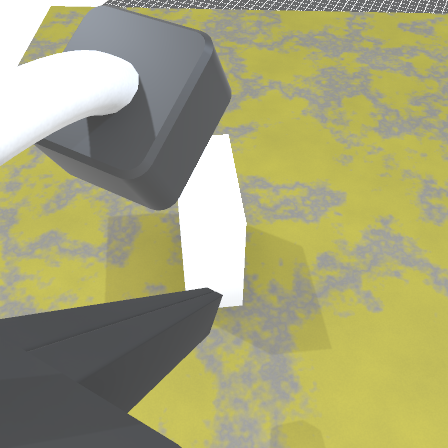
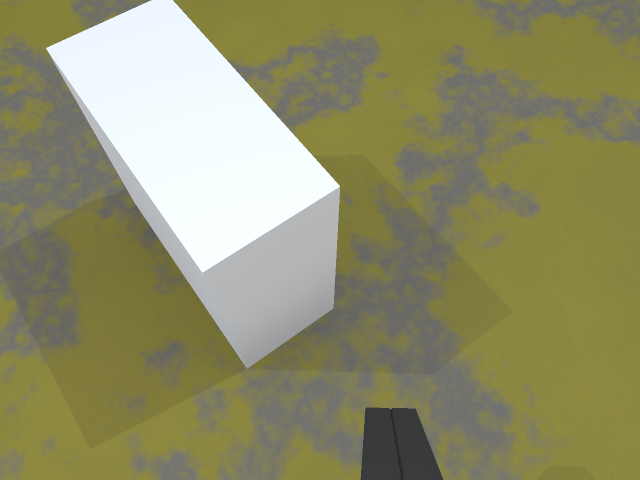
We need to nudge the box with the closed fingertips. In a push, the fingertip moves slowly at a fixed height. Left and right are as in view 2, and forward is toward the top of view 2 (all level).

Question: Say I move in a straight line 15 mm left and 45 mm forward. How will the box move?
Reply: It slides, and turns counterclockwise by about 10° (seen from above).

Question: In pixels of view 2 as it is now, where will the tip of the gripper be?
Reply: [294, 199]

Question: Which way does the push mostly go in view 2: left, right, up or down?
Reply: up

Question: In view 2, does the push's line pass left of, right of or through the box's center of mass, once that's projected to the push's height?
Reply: Right of it

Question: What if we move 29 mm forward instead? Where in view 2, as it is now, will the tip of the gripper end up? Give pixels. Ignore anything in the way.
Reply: [377, 274]

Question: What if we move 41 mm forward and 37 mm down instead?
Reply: [361, 291]
